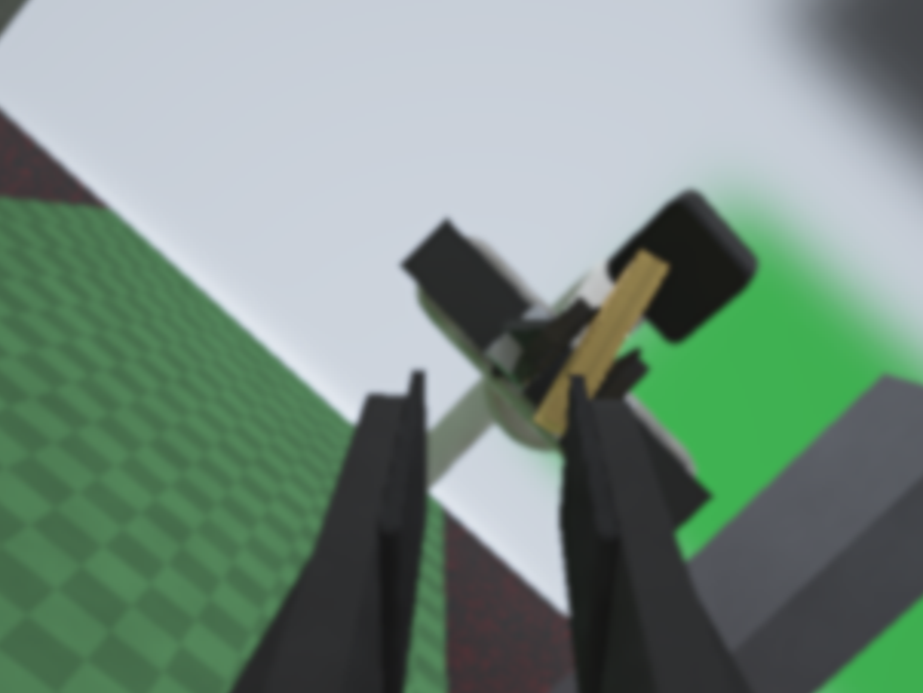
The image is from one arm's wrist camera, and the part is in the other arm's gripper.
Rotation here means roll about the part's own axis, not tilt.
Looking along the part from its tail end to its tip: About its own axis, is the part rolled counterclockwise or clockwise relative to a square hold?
Clockwise
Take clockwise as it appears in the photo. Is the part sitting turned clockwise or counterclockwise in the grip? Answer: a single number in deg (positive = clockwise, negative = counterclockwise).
-15
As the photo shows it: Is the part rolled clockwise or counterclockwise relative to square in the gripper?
Counterclockwise
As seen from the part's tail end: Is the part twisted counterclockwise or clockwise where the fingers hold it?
Clockwise
